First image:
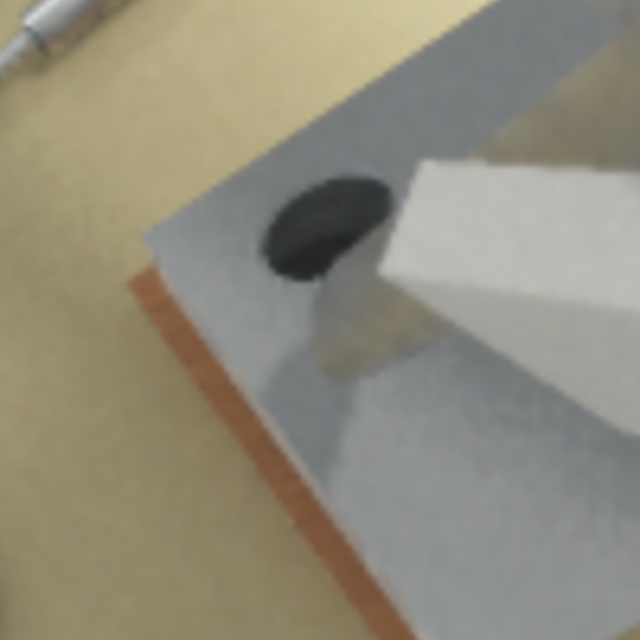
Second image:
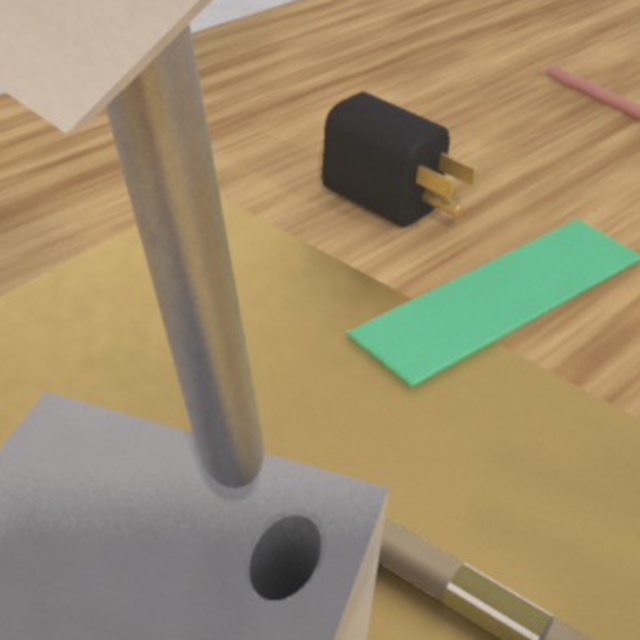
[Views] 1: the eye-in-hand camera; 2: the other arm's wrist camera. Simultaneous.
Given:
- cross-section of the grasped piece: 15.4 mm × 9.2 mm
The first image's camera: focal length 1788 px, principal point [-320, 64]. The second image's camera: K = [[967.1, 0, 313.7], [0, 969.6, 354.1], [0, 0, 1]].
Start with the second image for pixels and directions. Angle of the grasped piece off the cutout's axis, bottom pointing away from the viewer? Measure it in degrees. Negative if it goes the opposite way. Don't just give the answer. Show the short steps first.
If it were straight, the grasped piece would be seen about 44° from end-on
It's seen about 36° from end-on
Its top leans 44 - 36 = 8° toward the viewer, so its bottom points away from the viewer
Final answer: +8
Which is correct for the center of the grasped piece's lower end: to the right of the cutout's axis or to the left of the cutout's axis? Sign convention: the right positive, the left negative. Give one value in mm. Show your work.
Bottom at [230, 446], cutout at [285, 553]
Gap along the axis ≈ 13.9 mm
Pushed straight in, it lands at [231, 511]
Its miss has a component of 55.3 px to the left
Scale that way ≈ 6.86 px/mm
Offset = 55.3 / 6.86 = 8.1 mm
Final answer: -8.1
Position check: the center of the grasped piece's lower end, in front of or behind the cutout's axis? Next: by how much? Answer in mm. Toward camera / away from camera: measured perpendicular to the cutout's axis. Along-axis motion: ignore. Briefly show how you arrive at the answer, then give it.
Bottom at [230, 446], cutout at [285, 553]
Gap along the axis ≈ 13.9 mm
Pushed straight in, it lands at [231, 511]
Its miss has a component of 41.5 px away from the viewer
Scale that way ≈ 5.46 px/mm
Offset = 41.5 / 5.46 = 7.6 mm
Final answer: Behind, 7.6 mm
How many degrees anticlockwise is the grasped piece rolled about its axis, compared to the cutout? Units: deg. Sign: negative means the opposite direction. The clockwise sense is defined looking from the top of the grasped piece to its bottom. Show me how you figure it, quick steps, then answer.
Across its bottom, its midline runs from [205, 452] to [255, 440]
Matched to the cutout, that would run from [207, 440] to [254, 452]
So it's rolled about 33° anticlockwise
Final answer: +33
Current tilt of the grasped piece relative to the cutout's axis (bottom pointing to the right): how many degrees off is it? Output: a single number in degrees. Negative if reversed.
+7
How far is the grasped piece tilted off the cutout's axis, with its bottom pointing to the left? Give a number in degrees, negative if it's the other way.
-7
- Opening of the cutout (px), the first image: [328, 226]
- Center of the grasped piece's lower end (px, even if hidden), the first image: [358, 313]
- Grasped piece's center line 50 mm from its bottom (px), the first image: [510, 218]
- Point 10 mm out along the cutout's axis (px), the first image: [331, 213]
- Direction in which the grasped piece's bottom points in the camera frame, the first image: [0.13, 0.28, 0.95]
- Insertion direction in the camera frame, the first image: [0.31, 0.23, 0.92]
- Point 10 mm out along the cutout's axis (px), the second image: [288, 507]
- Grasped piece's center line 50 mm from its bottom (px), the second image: [166, 156]
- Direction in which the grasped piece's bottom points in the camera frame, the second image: [0.06, 0.65, 0.76]
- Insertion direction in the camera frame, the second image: [-0.05, 0.75, 0.65]
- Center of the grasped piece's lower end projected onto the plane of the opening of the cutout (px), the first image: [353, 326]
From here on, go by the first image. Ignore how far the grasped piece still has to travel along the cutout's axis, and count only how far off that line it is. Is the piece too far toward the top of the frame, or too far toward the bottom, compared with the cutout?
Too far toward the bottom
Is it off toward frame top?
No
